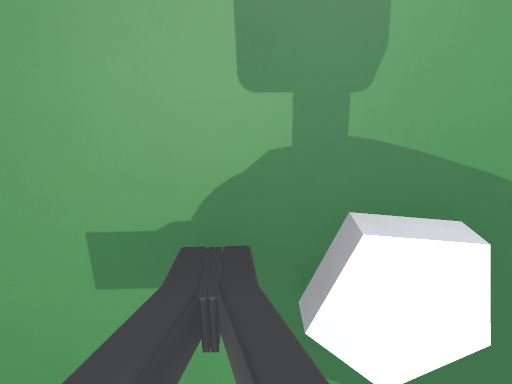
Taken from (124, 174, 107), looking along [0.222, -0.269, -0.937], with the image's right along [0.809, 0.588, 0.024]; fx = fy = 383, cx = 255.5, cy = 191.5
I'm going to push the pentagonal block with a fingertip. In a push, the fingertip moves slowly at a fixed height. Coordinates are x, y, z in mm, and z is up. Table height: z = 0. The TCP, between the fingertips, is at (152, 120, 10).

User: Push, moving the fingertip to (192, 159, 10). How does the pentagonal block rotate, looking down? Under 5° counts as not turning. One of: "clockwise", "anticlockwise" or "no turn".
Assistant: clockwise

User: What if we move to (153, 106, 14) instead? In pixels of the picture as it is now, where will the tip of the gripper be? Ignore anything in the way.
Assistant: (192, 312)

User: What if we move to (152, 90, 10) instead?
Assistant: (163, 337)

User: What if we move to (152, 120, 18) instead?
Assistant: (214, 285)

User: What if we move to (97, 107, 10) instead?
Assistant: (19, 202)
